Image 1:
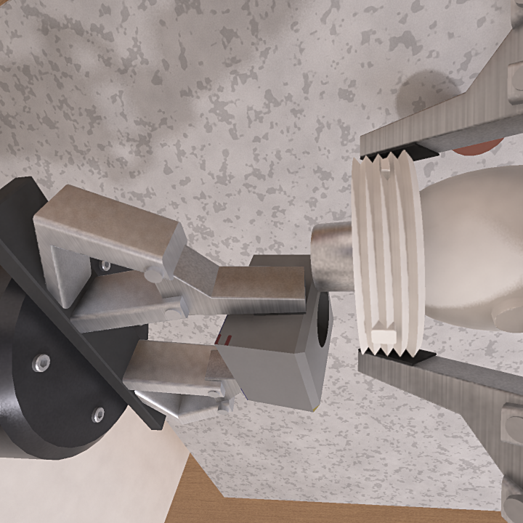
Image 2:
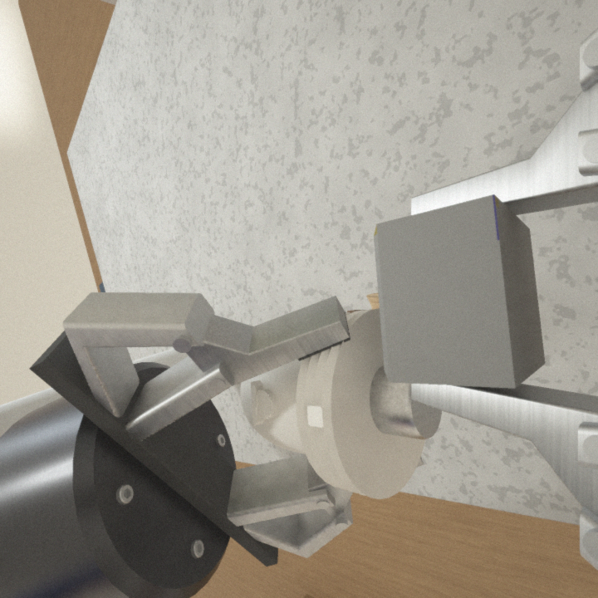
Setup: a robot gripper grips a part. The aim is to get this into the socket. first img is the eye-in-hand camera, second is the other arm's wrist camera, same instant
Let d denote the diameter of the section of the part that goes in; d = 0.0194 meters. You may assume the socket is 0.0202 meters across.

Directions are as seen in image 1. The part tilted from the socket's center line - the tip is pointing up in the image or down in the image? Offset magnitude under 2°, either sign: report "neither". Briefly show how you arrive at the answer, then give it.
Tip at [316, 257]
30 mm back along its center line: [434, 252]
If it were straight, that would be at [434, 258]
The difference has a component of 6.6 px up in the image
At about 3.92 px/mm, that's 6.6 / 3.92 = 1.7 mm
Its tail end leans asin(1.7 / 30) = 3° that way, so its tip points down in the image
So: down

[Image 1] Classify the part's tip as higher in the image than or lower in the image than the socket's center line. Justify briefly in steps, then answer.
Tip at [316, 257], socket at [323, 316]
Gap along the axis ≈ 0.7 mm
Pushed straight in, it lands at [314, 257]
Its miss has a component of 57.6 px up in the image
Scale that way ≈ 3.25 px/mm
Offset = 57.6 / 3.25 = 17.7 mm
So: higher

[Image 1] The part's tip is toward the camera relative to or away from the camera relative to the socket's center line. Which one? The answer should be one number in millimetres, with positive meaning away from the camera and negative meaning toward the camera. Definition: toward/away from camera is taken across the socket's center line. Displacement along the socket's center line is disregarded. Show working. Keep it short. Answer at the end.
Image 1: tip at [316, 257], socket at [323, 316]
Image 2: tip at [427, 401], socket at [419, 311]
Let g be the gap along the axis, d the offset away from image 1's camera, and s the offset downward in image 1
s ≈ -17.7 mm
In image 1 it looks -2.6 mm out along the axis: 0.98 g + 0.19 d + 0.02 s = -2.6
In image 2 it looks 24.0 mm across the axis (down is positive): -0.72 d - 0.69 s = 24.0
Solving: g = 0.9 mm, d = -16.4 mm
So: -16.4

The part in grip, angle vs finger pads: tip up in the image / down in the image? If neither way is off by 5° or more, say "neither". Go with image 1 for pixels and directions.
neither

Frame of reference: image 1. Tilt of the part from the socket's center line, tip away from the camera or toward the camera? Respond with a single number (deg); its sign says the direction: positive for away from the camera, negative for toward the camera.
-2

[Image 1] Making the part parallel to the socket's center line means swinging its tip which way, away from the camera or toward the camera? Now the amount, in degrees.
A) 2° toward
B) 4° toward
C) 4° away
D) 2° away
D
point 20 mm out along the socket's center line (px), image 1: [388, 320]
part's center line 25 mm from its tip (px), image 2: [350, 395]
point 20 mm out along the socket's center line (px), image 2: [354, 316]
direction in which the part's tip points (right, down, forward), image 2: [0.72, -0.11, -0.68]
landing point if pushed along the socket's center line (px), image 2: [430, 401]
